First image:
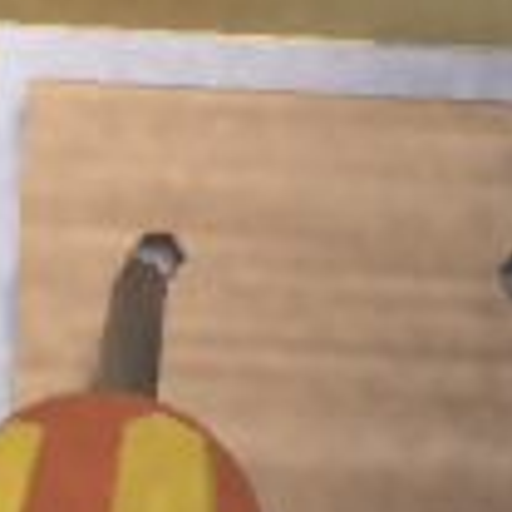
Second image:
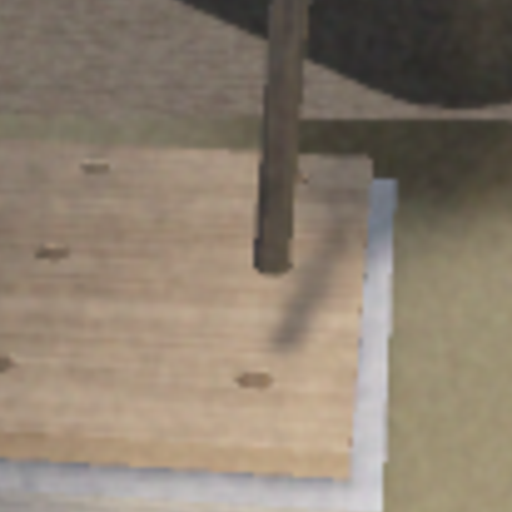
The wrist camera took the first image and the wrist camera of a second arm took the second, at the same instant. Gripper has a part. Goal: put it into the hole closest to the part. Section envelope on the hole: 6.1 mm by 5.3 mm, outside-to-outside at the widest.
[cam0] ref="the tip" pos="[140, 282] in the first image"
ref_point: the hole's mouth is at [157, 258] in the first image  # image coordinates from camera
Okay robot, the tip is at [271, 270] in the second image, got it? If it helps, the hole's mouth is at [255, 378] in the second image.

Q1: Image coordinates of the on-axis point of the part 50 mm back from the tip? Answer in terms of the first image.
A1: [121, 412]
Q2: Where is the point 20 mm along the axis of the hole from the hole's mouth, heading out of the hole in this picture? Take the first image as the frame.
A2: [161, 296]
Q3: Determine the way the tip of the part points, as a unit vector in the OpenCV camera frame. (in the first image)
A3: [0.09, -0.14, 0.99]
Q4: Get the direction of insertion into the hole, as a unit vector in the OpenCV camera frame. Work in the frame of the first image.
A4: [0.05, -0.14, 0.99]
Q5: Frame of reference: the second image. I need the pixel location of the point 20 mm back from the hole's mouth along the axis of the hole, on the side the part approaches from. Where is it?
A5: [257, 263]
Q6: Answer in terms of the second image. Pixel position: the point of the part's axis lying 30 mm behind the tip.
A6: [284, 81]
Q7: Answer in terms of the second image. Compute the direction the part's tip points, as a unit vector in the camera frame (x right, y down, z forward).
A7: [-0.08, 0.91, 0.40]
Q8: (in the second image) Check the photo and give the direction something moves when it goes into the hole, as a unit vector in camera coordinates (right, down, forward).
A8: [-0.03, 0.91, 0.40]
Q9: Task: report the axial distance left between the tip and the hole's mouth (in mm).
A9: 20 mm
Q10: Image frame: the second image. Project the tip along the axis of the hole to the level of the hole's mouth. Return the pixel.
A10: [268, 383]
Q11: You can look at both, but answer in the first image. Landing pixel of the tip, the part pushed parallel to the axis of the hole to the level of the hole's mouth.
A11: [138, 245]
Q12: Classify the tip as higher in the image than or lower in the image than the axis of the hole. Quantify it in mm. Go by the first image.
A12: higher, 1 mm
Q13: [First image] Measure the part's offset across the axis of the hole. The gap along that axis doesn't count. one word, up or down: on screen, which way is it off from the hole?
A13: up
